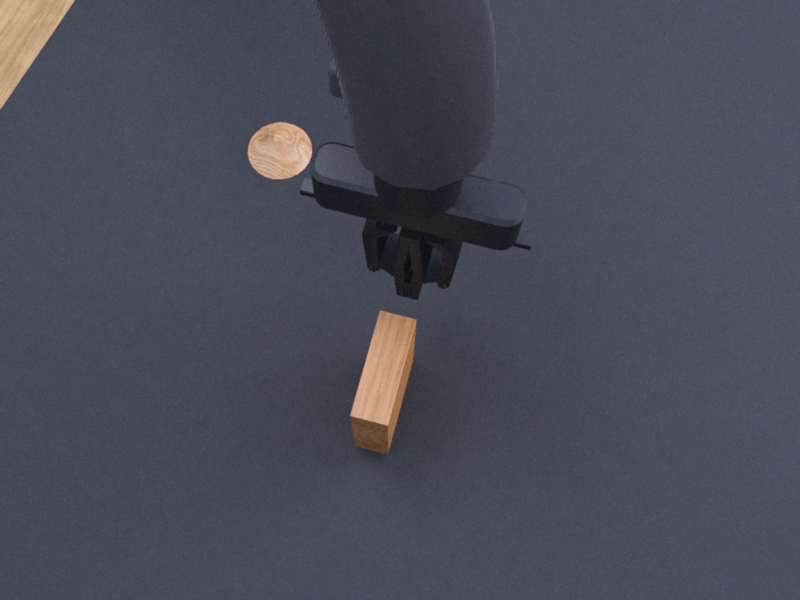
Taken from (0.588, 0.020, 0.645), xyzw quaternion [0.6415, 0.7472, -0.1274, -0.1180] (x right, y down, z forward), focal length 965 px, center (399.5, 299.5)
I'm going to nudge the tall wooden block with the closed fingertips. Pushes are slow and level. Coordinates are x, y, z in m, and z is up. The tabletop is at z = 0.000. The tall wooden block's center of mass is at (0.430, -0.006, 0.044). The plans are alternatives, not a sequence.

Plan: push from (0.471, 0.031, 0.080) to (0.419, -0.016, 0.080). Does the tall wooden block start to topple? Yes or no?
Yes

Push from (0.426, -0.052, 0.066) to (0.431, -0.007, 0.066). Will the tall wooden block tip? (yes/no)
yes

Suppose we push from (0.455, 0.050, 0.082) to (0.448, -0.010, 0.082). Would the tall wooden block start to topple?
Yes

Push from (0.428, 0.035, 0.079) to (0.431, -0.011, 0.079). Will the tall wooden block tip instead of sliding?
Yes
